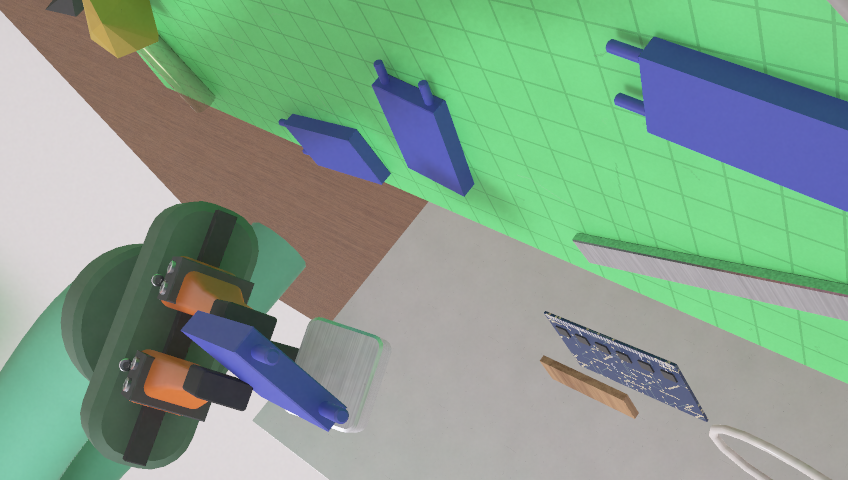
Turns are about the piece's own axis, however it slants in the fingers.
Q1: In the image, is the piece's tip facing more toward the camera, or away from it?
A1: toward
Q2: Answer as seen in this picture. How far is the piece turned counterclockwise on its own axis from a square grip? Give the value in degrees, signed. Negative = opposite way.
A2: -21
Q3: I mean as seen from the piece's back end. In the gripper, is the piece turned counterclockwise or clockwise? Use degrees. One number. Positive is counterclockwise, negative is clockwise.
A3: 21
